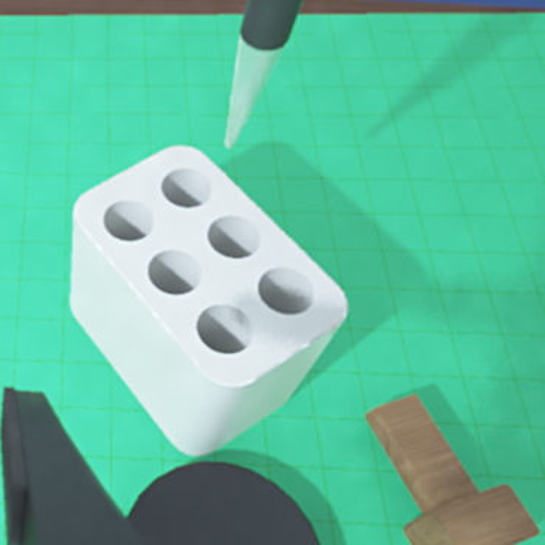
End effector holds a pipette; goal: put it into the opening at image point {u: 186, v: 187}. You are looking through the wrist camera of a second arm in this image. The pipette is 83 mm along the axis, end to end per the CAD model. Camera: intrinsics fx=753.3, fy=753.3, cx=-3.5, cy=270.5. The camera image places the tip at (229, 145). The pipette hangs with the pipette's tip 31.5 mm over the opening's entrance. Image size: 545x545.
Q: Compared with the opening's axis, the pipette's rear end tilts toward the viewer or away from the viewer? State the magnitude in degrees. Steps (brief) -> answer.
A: If it were straight, the pipette would be seen about 42° from end-on
It's seen about 39° from end-on
Its rear end leans 42 - 39 = 3° toward the viewer, so its tip points away from the viewer
Answer: Toward, 3°
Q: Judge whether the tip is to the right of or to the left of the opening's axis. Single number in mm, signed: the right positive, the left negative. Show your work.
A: Tip at (229, 145), opening at (186, 187)
Gap along the axis ≈ 31.5 mm
Pushed straight in, it lands at (210, 209)
Its miss has a component of 28.6 px to the right
Scale that way ≈ 3.12 px/mm
Offset = 28.6 / 3.12 = 9.2 mm
Answer: 9.2
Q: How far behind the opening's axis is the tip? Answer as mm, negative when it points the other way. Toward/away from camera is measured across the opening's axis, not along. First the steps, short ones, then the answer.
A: Tip at (229, 145), opening at (186, 187)
Gap along the axis ≈ 31.5 mm
Pushed straight in, it lands at (210, 209)
Its miss has a component of 15.5 px toward the viewer
Scale that way ≈ 2.42 px/mm
Offset = 15.5 / 2.42 = 6.4 mm
Answer: -6.4
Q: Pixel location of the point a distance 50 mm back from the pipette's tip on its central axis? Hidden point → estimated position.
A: (271, 11)
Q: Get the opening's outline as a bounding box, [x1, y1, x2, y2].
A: [160, 168, 211, 208]
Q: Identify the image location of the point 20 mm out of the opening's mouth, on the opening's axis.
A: (195, 148)
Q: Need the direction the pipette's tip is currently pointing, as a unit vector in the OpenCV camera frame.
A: [0.07, 0.47, 0.88]
